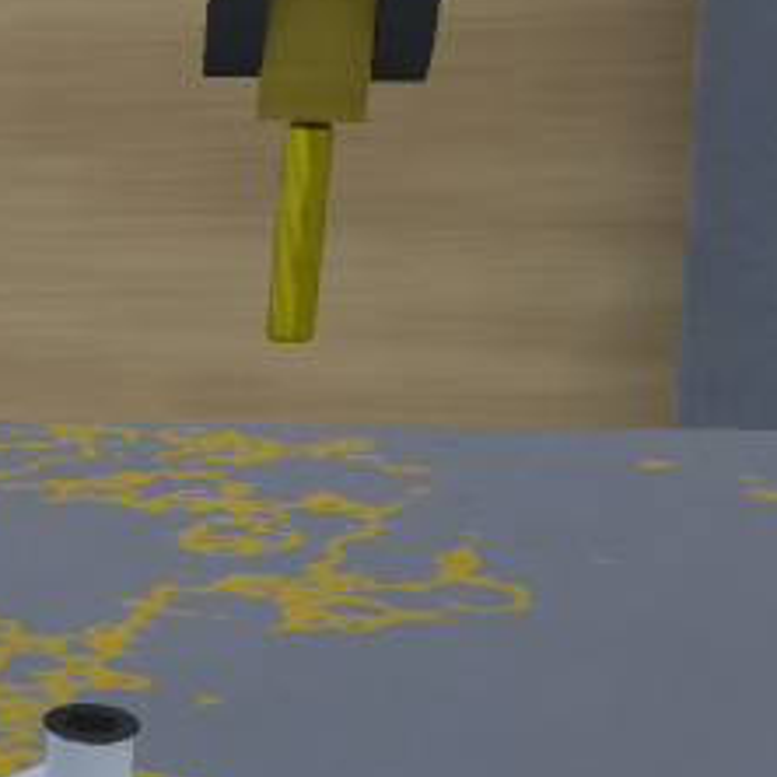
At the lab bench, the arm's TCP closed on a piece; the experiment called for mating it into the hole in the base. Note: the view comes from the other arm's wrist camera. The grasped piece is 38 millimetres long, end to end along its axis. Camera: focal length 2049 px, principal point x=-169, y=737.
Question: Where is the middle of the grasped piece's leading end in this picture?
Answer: x=289, y=342
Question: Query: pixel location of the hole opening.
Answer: x=91, y=723
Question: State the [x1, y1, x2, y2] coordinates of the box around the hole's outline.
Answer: [64, 712, 118, 734]
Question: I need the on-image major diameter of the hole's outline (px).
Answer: 54 px
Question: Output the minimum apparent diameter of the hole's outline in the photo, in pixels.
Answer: 22 px
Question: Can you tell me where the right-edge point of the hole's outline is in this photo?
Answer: x=118, y=725
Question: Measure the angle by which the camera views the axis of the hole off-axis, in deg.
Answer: 66.4°
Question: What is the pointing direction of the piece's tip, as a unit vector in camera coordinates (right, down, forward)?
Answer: [-0.03, 0.96, 0.29]
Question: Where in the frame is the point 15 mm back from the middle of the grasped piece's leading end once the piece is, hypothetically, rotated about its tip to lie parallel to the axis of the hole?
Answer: x=308, y=161
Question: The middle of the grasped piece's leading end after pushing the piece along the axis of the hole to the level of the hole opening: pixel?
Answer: x=256, y=649
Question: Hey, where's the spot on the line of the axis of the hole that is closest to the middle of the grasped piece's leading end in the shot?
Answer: x=115, y=391
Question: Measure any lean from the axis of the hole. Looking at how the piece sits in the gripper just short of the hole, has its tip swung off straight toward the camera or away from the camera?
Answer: Its tip has swung 7.7° toward the camera.
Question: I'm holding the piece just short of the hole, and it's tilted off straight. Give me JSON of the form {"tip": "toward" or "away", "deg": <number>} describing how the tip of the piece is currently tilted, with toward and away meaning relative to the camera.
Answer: {"tip": "toward", "deg": 7.7}
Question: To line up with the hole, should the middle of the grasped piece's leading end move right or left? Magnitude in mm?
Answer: Left, 13.5 mm
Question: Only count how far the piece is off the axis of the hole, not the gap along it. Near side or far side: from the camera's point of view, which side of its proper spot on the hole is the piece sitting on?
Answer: Far side
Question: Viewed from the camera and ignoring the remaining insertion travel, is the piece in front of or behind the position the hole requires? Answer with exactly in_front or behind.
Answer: behind
